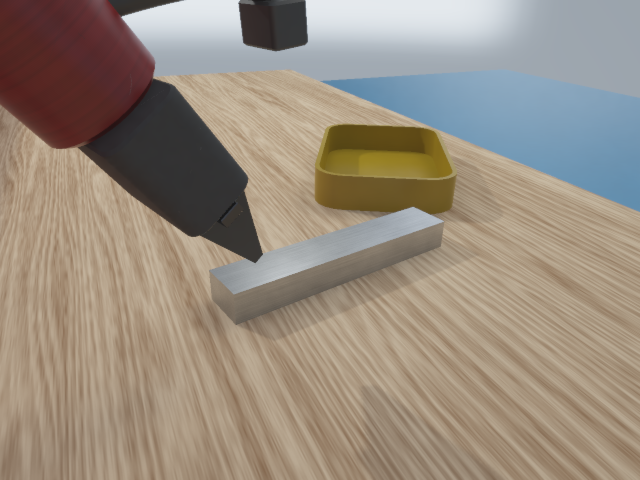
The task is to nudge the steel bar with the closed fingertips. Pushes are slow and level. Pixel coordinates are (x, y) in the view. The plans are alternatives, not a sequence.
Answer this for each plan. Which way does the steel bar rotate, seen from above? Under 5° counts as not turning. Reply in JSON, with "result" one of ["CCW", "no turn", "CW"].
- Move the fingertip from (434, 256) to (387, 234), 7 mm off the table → {"result": "CCW"}
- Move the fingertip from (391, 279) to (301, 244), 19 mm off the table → {"result": "CW"}
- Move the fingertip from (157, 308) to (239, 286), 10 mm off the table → {"result": "no turn"}
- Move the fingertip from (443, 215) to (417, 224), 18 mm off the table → {"result": "no turn"}
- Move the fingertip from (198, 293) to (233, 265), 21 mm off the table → {"result": "CW"}
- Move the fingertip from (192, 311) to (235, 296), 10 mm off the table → {"result": "no turn"}
